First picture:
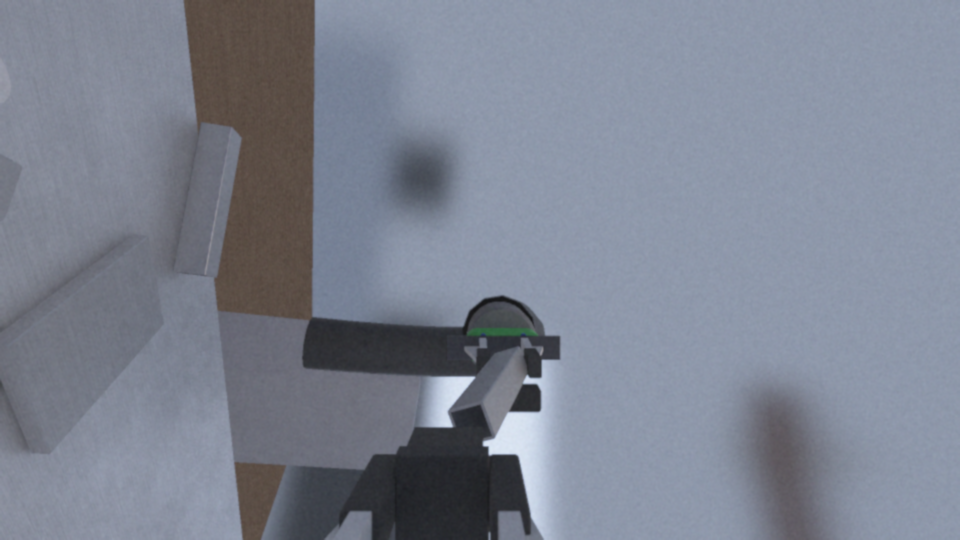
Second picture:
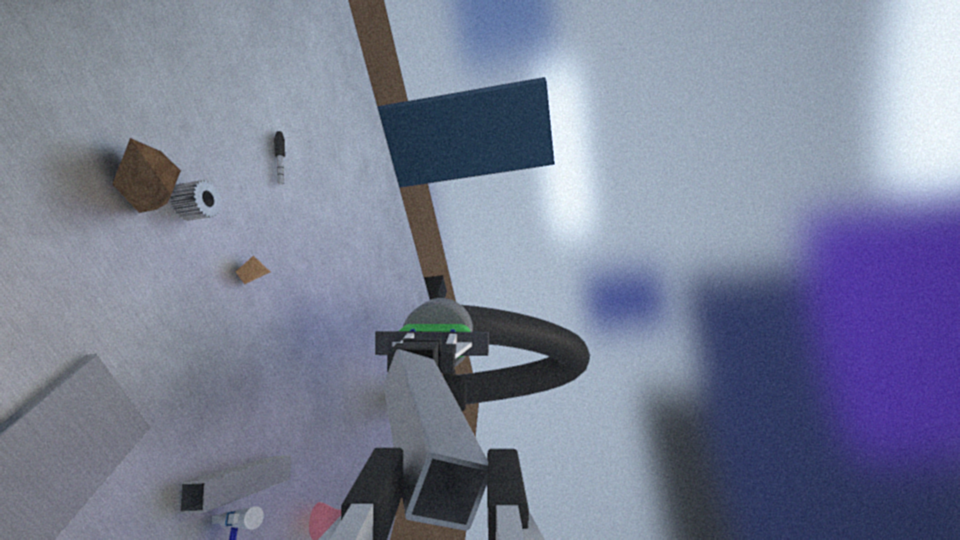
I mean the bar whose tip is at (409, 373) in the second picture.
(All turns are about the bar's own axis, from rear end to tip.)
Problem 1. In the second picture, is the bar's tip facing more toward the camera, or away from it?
away
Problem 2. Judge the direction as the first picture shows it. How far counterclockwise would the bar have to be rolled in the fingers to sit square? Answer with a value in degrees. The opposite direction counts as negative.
-20.7
